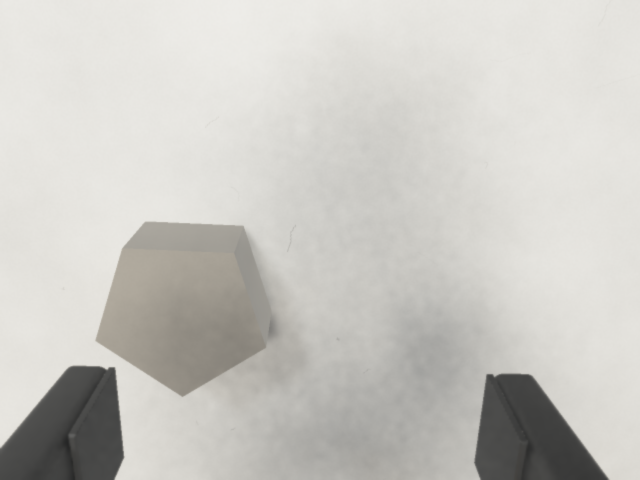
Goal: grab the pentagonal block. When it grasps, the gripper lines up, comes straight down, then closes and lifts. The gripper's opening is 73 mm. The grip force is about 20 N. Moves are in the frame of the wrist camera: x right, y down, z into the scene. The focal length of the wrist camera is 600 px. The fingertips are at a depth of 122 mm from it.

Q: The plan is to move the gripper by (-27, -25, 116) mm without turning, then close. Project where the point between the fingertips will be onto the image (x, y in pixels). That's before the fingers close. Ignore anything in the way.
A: (242, 266)

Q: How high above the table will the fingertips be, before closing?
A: 10 mm

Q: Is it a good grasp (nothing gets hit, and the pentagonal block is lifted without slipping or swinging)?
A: No
